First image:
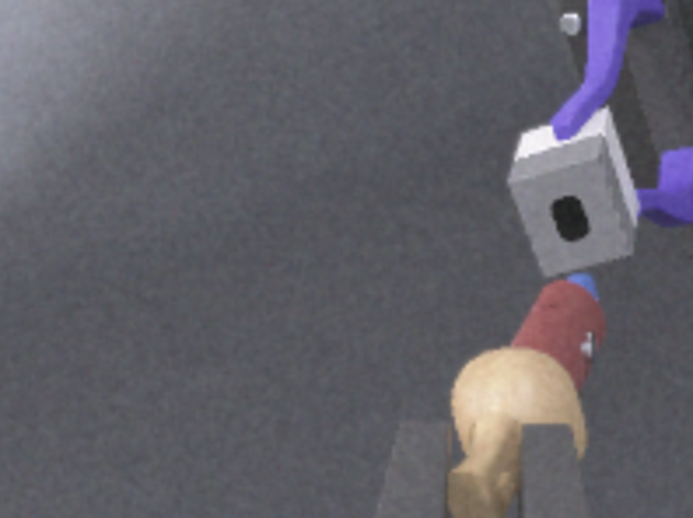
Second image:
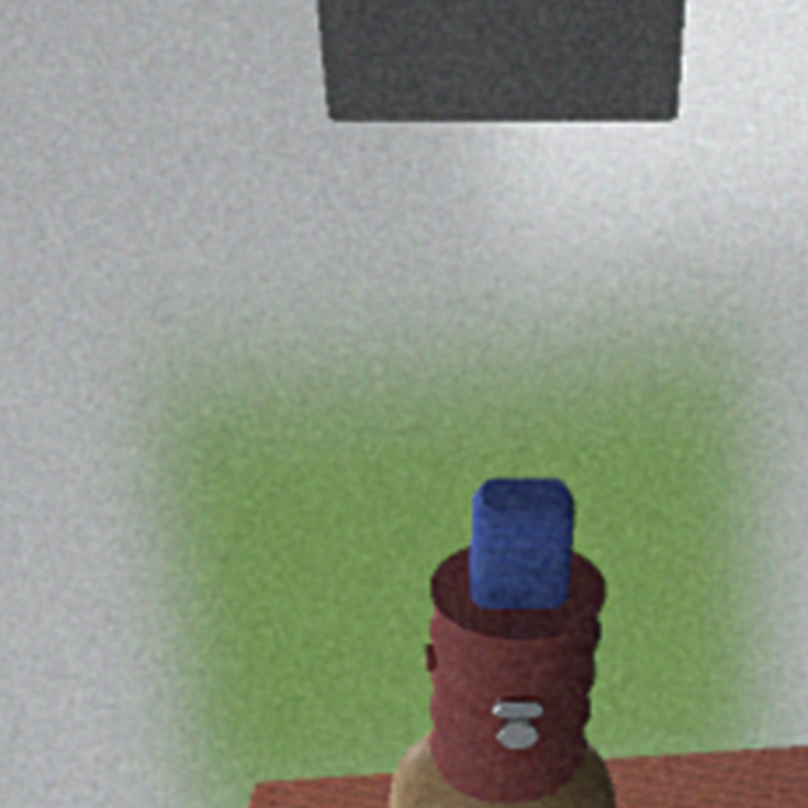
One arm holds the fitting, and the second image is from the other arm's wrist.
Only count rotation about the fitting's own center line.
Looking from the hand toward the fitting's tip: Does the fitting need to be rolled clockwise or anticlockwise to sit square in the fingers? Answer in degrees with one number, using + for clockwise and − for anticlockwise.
17

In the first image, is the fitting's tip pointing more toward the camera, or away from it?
Away

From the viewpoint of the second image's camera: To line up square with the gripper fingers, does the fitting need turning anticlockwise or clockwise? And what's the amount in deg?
Anticlockwise, 17 degrees

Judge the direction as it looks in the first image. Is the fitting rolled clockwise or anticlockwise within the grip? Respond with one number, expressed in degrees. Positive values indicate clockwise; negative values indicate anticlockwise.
-17
